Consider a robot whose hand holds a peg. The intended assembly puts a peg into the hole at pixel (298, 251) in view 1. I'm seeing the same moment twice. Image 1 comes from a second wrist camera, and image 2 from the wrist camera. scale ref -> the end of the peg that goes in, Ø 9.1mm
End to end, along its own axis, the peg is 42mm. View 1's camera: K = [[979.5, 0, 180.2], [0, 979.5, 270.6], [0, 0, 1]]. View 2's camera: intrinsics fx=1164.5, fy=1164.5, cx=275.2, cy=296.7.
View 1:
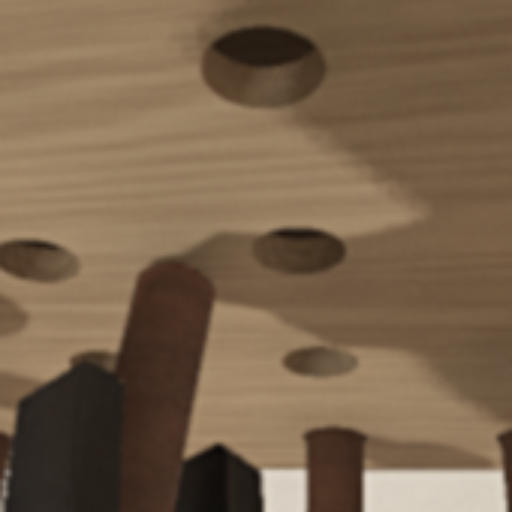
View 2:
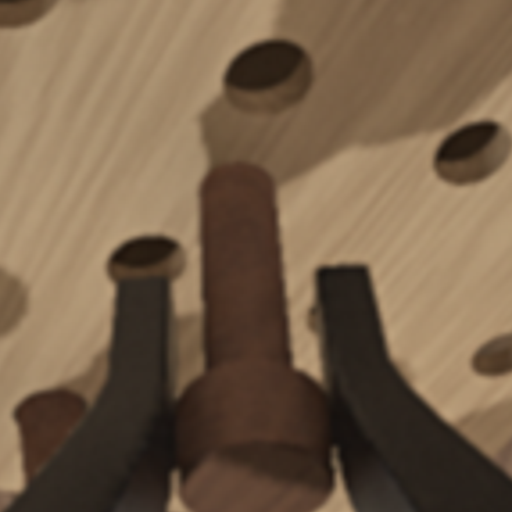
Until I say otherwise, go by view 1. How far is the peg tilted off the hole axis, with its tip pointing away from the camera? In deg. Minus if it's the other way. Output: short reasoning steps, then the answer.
If it were straight, the peg would be seen about 62° from end-on
It's seen about 56° from end-on
Its tail end leans 62 - 56 = 6° towards the camera, so its tip points away from the camera
So: 6

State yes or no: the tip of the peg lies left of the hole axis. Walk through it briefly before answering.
Tip at (178, 277), hole at (298, 251)
Gap along the axis ≈ 0.6 mm
Pushed straight in, it lands at (178, 272)
Its miss has a component of 118.1 px left
Scale that way ≈ 9.1 px/mm
Offset = 118.1 / 9.1 = 13.0 mm
So: yes

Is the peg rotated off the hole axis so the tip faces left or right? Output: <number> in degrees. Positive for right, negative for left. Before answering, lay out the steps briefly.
Tip at (178, 277)
20 mm back along its center line: (142, 437)
If it were straight, that would be at (164, 447)
The difference has a component of 21.4 px left
At about 9.75 px/mm, that's 21.4 / 9.75 = 2.2 mm
Its tail end leans asin(2.2 / 20) = 6° that way, so its tip points right
So: 6

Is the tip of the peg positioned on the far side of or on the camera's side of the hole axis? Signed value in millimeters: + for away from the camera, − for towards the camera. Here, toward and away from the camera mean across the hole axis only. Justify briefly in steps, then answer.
View 1: tip at (178, 277), hole at (298, 251)
View 2: tip at (236, 183), hole at (268, 78)
Let g be the gap along the axis, d the offset away from view 1's camera, and s the offset to the right in view 1
s ≈ -13.0 mm
In view 1 it looks 3.1 mm out along the axis: 0.87 g + 0.5 d + 0.04 s = 3.1
In view 2 it looks -7.6 mm across the axis (right is positive): 0.54 d + 0.84 s = -7.6
Solving: g = 0.6 mm, d = 6.1 mm
So: 6.1
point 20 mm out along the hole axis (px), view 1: (295, 429)
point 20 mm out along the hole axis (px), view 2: (313, 201)
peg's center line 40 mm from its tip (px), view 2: (256, 473)
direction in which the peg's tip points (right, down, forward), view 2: [-0.07, -0.74, 0.67]
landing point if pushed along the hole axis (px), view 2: (235, 179)
